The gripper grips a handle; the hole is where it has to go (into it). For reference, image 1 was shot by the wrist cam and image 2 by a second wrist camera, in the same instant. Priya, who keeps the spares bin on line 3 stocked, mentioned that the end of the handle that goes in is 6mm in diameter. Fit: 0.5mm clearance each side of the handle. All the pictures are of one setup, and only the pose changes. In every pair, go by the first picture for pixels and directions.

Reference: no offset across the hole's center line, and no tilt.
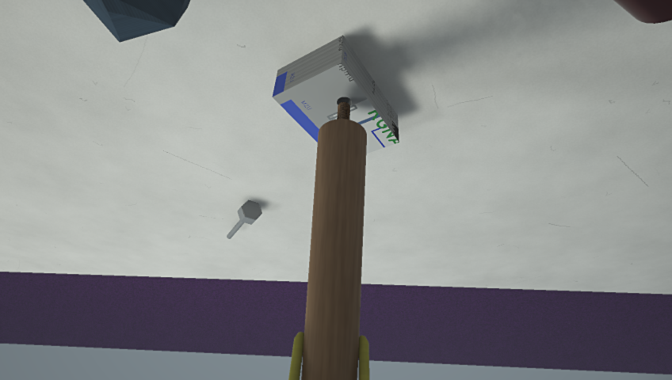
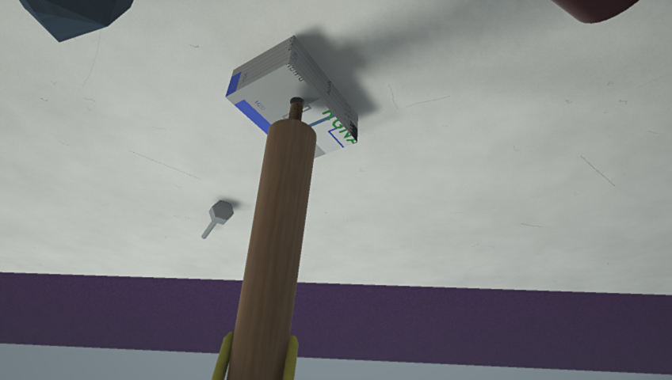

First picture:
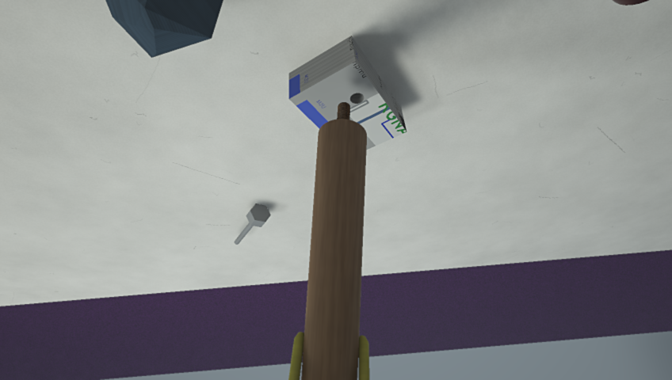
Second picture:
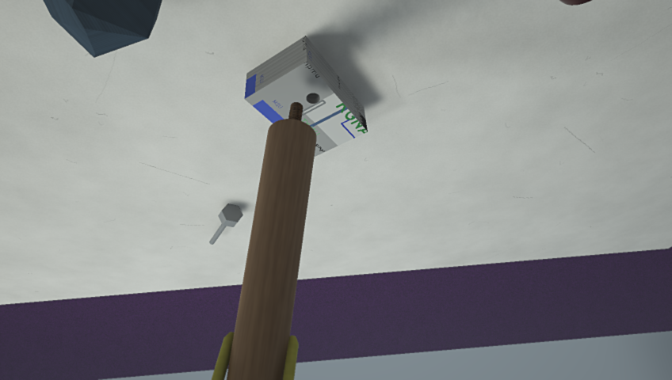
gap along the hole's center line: 13 mm

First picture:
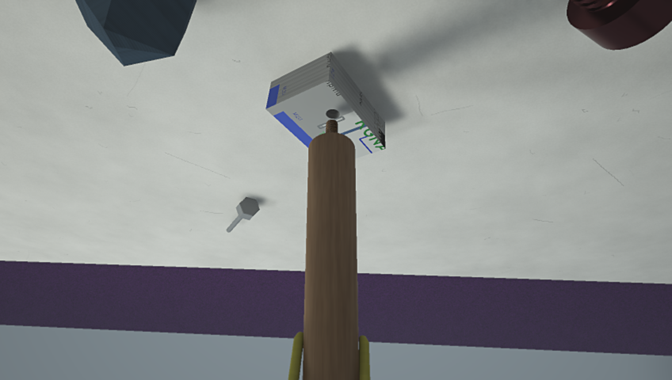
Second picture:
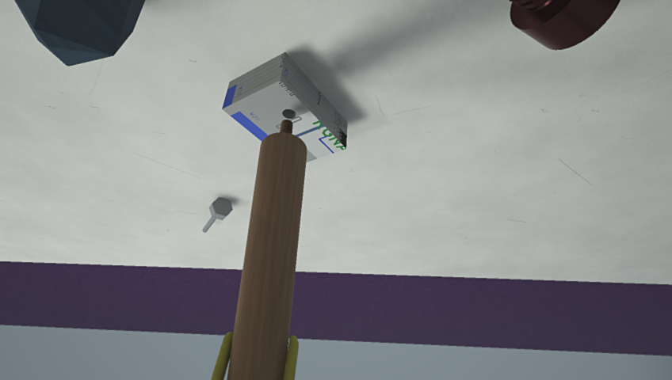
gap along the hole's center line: 8 mm

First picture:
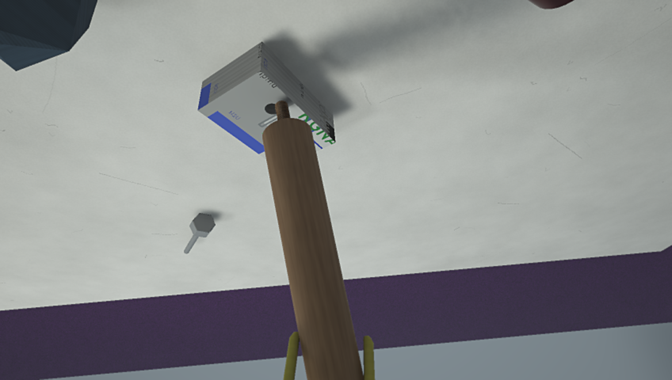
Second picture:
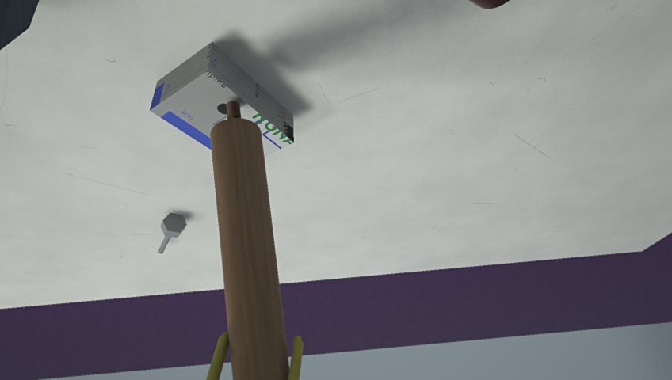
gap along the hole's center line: 1 mm

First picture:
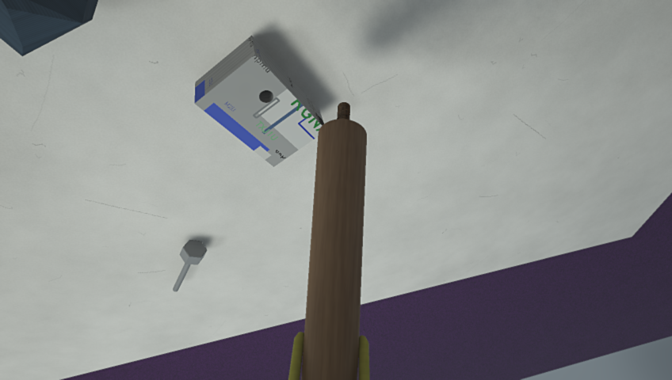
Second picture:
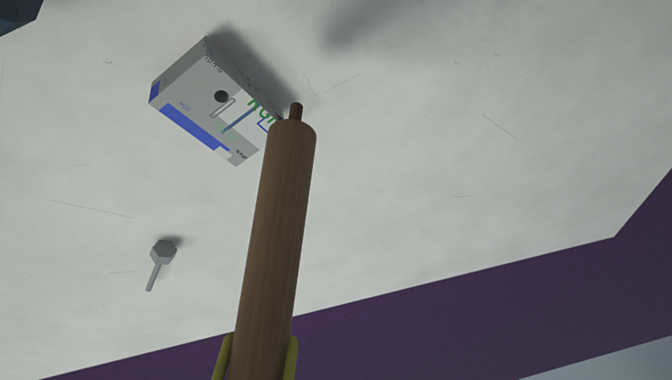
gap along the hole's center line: 20 mm
